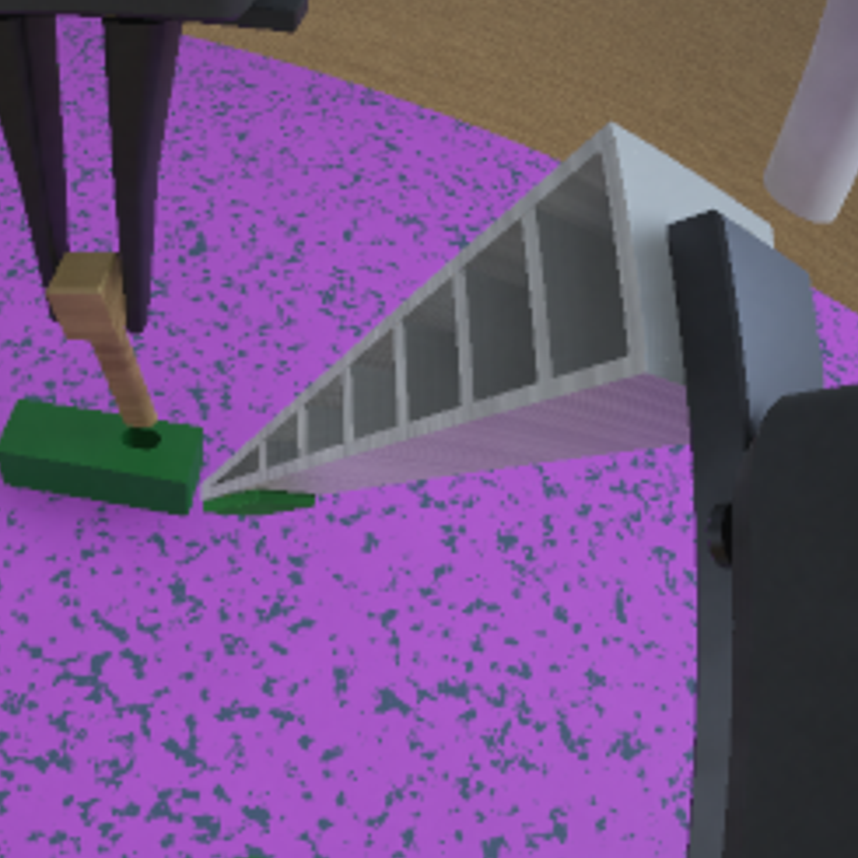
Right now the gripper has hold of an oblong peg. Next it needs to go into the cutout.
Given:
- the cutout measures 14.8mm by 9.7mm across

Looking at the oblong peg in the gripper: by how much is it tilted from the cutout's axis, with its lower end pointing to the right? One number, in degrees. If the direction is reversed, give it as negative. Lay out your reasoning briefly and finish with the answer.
Lower end at (140, 419)
50 mm back along its center line: (104, 327)
If it were straight, that would be at (131, 318)
The difference has a component of 27.4 px to the left
At about 3.11 px/mm, that's 27.4 / 3.11 = 8.8 mm
Its tail end leans asin(8.8 / 50) = 10° that way, so its lower end points to the right
Answer: +10
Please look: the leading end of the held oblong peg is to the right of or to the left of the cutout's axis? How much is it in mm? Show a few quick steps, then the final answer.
Lower end at (140, 419), cutout at (140, 438)
Gap along the axis ≈ 6.9 mm
Pushed straight in, it lands at (141, 431)
Its miss has a component of 1.8 px to the right
Scale that way ≈ 2.72 px/mm
Offset = 1.8 / 2.72 = 0.7 mm
Answer: right, 0.7 mm
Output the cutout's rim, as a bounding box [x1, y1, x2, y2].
[120, 427, 160, 449]
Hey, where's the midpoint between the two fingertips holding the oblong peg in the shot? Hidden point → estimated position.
(99, 323)
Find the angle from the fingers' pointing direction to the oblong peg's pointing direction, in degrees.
16 deg
